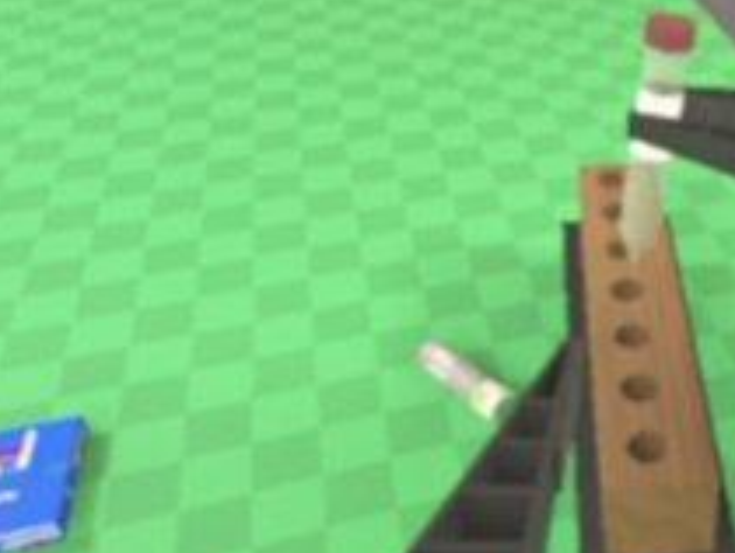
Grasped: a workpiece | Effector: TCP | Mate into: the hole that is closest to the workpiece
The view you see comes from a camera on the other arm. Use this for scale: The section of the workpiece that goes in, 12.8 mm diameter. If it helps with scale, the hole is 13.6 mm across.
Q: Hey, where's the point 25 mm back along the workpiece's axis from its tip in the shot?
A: (645, 196)
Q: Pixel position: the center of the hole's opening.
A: (632, 335)
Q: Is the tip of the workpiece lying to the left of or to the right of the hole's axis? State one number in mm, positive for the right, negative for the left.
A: 0.8
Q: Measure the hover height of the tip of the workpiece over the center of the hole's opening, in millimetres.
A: 39.3
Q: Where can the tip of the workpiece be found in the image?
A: (635, 259)
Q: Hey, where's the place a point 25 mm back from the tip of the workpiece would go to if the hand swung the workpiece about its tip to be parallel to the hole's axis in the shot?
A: (635, 198)
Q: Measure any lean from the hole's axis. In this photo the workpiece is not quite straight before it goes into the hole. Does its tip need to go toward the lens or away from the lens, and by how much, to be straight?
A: Away from the lens, 4°
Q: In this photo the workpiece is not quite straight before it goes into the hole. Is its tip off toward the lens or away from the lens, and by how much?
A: Toward the lens, 4°
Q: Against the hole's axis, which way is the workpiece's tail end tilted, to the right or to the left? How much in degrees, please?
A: 7 degrees right
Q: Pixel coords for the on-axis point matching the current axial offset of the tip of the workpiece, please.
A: (633, 251)
